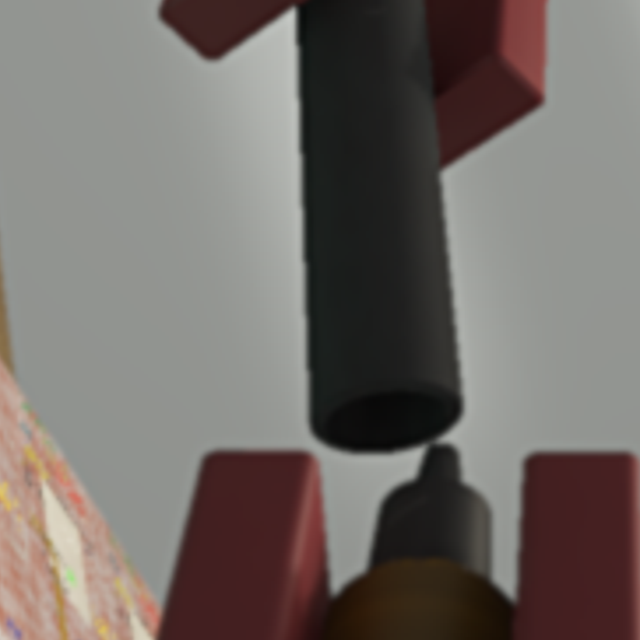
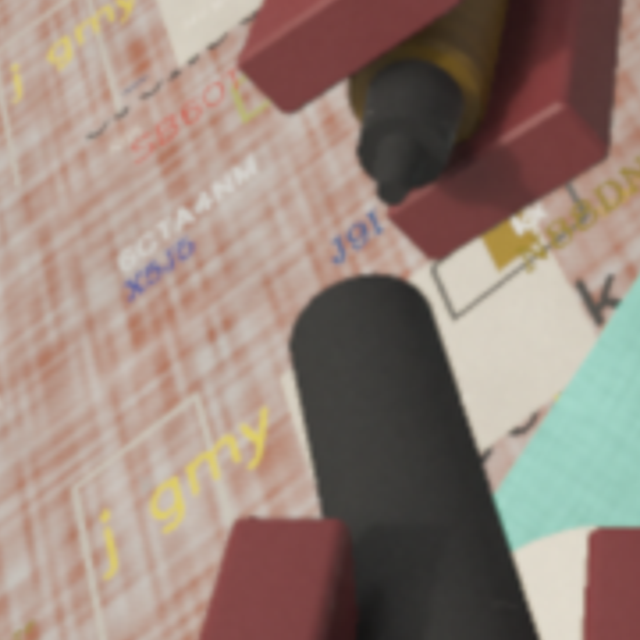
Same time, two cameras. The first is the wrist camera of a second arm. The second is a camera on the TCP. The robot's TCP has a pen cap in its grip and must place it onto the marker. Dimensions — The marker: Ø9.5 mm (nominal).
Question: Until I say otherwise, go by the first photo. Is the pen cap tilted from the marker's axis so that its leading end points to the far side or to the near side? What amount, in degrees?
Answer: 16.9 deg to the far side
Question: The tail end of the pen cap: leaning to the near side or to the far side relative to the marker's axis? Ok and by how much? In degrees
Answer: 16.9 deg to the near side
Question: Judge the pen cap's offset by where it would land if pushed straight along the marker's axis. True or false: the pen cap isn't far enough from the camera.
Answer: False
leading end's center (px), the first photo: (387, 421)
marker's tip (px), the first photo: (441, 454)
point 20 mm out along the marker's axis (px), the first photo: (460, 273)
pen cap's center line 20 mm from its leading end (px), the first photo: (373, 211)
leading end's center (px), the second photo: (362, 334)
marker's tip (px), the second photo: (391, 193)
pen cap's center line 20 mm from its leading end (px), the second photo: (404, 492)
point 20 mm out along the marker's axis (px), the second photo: (349, 351)
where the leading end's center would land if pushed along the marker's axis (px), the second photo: (380, 265)
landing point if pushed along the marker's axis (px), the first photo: (374, 511)
